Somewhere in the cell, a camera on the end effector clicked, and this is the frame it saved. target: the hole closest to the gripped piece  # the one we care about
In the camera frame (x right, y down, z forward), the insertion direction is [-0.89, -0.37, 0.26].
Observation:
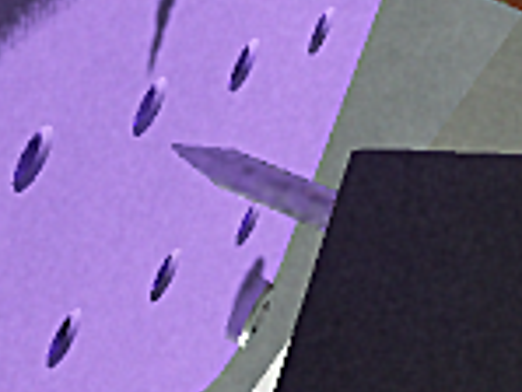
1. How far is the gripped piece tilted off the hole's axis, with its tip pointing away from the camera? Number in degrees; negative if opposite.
3.4
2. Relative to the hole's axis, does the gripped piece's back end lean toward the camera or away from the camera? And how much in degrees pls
toward, 3.4°
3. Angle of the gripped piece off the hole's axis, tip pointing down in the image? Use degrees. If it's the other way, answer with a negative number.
3.3
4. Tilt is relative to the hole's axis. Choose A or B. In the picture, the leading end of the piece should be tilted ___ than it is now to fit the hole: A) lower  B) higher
B
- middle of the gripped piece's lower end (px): [173, 146]
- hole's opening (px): [150, 106]
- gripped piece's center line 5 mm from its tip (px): [260, 182]
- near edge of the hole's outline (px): [143, 103]
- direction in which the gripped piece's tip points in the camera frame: [-0.90, -0.30, 0.30]
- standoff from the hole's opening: 2.2 mm
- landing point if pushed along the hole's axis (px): [135, 128]
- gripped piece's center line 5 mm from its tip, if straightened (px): [259, 188]
